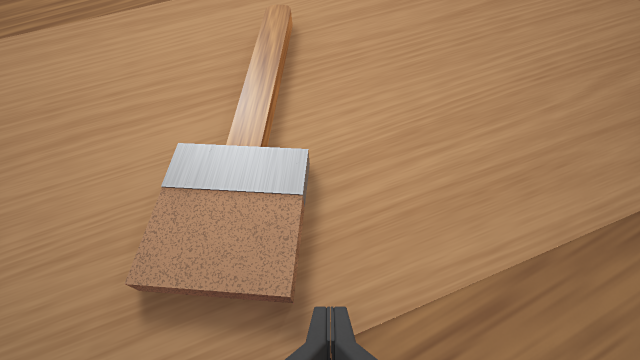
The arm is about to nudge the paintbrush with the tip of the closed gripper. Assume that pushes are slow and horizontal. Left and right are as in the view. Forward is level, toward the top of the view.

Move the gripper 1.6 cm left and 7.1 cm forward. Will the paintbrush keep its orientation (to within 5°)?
Yes.

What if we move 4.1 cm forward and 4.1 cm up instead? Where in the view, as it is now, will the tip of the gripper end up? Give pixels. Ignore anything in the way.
(328, 175)

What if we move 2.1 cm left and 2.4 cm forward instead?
(279, 260)
